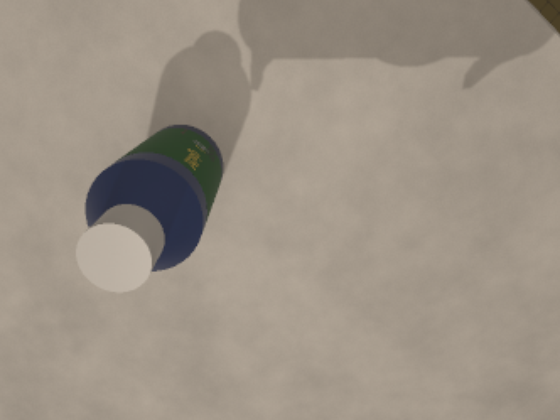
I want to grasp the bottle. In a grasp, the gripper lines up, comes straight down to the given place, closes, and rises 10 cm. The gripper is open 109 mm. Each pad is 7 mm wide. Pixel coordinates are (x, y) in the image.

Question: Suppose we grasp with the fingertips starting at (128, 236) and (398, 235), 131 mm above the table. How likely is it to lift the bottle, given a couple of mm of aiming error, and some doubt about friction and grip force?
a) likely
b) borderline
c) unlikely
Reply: c
